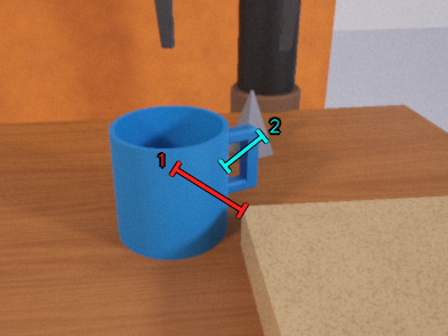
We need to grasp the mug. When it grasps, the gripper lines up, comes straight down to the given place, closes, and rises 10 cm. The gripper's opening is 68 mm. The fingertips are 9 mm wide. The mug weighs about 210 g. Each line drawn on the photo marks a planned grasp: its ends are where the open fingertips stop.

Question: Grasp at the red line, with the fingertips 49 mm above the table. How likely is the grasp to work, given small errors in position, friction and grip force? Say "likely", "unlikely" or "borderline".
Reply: likely
